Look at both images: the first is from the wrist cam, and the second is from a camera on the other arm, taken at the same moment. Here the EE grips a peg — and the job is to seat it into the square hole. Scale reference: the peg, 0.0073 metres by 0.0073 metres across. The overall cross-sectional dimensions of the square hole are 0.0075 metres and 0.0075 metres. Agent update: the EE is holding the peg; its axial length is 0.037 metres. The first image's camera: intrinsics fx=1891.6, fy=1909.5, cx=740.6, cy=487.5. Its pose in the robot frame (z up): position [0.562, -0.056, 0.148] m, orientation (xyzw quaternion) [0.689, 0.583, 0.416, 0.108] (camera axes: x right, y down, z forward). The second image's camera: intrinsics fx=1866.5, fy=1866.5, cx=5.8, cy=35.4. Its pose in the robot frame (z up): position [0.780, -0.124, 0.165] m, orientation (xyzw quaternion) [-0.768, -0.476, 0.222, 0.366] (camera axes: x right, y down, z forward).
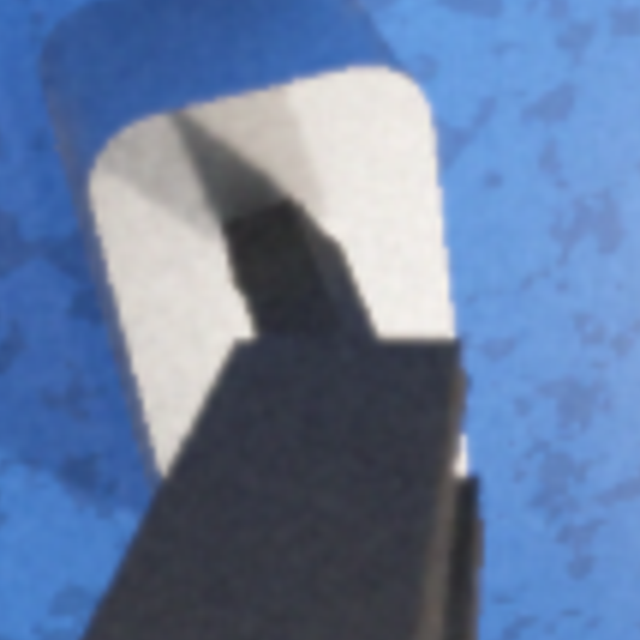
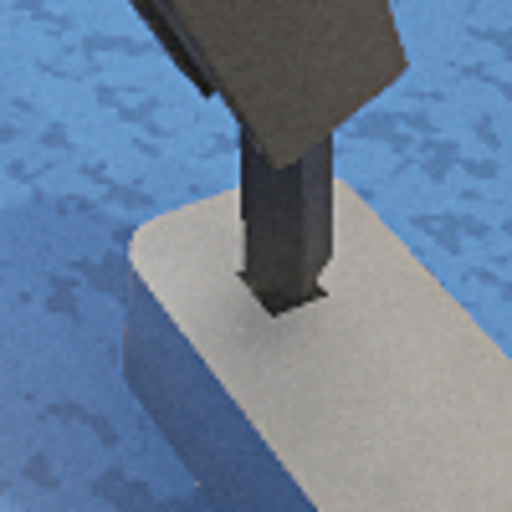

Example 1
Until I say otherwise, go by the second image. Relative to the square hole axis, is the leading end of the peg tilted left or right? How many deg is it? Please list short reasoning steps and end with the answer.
Leading end at x=288, y=269
10 mm back along its center line: x=287, y=204
If it were straight, that would be at x=297, y=205
The difference has a component of 10.4 px left
At about 9.3 px/mm, that's 10.4 / 9.3 = 1.1 mm
Its tail end leans asin(1.1 / 10) = 6° that way, so its leading end points right
Answer: right, 6 deg

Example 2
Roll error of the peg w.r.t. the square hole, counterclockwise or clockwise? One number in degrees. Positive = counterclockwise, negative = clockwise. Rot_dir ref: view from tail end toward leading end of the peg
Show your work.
Across its leading end, its midline runs from x=258, y=259 to x=318, y=280
Matched to the square hole, that would run from x=270, y=250 to x=306, y=289
So it's rolled about 31° counterclockwise
Answer: 31

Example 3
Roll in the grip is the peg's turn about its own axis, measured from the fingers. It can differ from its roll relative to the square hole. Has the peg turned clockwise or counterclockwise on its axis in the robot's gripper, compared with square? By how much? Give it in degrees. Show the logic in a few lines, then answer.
Across its leading end, its midline runs from x=258, y=259 to x=318, y=280
Square in the fingers, that would run from x=270, y=250 to x=306, y=289
So it's rolled about 31° counterclockwise
Answer: counterclockwise, 31 deg
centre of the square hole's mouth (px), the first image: x=268, y=246
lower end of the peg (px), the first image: x=283, y=244
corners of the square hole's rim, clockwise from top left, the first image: x=219, y=222, x=304, y=200, x=315, y=269, x=233, y=291
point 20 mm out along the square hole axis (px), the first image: x=339, y=383
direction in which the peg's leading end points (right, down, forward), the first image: [-0.37, -0.61, 0.70]
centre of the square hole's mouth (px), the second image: x=281, y=283
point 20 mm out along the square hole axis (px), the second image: x=300, y=153
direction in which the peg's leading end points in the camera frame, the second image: [0.10, 0.78, 0.61]
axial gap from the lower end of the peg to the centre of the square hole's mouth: 1.1 mm
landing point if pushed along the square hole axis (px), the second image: x=286, y=276
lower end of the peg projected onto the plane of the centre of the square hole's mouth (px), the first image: x=279, y=237
